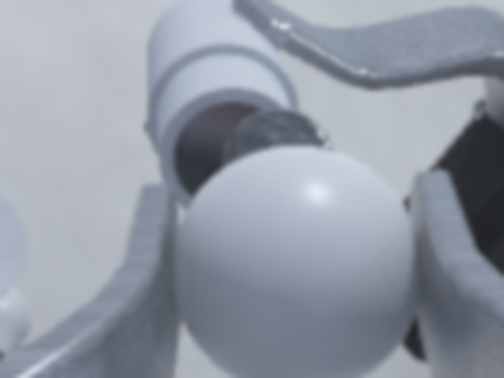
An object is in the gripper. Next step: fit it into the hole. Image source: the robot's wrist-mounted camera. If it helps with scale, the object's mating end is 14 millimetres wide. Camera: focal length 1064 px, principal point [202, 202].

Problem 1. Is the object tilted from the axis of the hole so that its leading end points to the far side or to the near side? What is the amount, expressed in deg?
0°
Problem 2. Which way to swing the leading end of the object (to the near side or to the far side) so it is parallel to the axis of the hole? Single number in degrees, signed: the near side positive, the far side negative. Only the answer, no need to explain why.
0
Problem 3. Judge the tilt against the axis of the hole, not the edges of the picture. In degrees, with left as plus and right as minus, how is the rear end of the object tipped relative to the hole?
+3°
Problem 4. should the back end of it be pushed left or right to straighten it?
right
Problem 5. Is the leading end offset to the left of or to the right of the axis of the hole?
Right
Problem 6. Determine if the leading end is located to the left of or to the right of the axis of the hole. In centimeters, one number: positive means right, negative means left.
+0.5
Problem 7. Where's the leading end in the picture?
[277, 158]
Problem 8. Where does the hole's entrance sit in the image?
[231, 157]
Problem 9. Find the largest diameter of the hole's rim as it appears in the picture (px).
117 px
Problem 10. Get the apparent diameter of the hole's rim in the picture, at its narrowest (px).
109 px
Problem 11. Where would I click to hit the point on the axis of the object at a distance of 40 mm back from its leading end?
[305, 326]
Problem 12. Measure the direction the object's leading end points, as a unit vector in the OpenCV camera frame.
[0.00, -0.41, 0.91]
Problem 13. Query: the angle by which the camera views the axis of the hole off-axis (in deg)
21°
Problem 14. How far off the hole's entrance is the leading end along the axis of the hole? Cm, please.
0.3 cm
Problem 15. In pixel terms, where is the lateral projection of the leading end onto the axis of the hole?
[233, 165]
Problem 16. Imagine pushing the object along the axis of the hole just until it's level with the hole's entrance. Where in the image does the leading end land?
[275, 150]
